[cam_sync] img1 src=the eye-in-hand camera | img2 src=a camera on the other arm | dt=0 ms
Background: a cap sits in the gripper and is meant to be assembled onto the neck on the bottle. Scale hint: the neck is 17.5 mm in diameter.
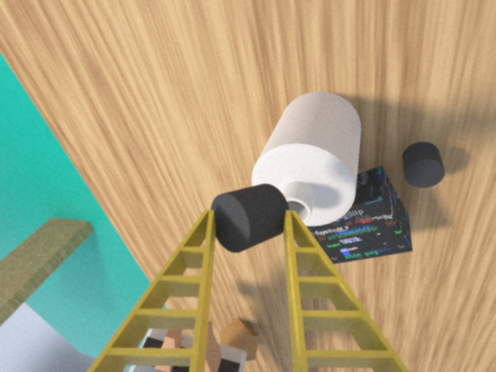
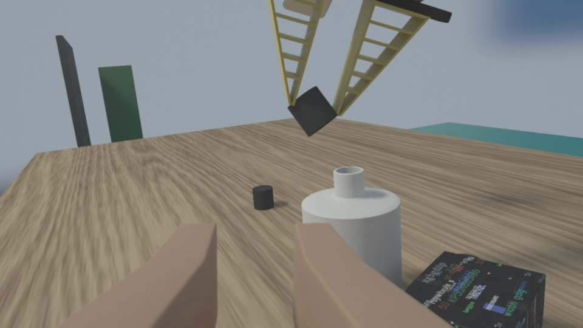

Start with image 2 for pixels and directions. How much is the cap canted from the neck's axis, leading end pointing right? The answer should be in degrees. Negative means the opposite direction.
+33

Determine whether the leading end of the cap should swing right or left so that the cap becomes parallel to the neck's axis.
Left

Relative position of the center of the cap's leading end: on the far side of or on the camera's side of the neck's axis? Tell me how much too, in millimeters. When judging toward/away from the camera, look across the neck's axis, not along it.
17.8 mm to the far side

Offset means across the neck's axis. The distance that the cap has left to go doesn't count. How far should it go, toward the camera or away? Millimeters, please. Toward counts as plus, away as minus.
+17.8 mm

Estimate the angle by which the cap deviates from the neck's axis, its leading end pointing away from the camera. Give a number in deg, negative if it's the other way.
-10
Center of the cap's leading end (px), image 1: [269, 209]
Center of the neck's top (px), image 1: [293, 211]
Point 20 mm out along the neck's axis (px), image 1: [284, 240]
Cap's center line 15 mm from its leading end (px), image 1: [242, 218]
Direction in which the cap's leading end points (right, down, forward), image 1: [0.72, -0.17, 0.67]
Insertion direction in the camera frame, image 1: [0.32, -0.61, 0.73]
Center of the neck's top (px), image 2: [348, 170]
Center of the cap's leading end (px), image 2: [323, 126]
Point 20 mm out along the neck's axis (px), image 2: [346, 135]
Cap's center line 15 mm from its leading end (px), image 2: [308, 106]
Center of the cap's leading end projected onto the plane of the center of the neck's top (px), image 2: [325, 164]
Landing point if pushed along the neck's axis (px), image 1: [282, 176]

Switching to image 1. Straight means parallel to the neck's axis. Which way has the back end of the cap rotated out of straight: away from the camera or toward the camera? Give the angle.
Toward the camera, 15°

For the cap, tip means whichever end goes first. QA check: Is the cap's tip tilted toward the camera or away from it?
The tip is tilted 15° away from the camera.
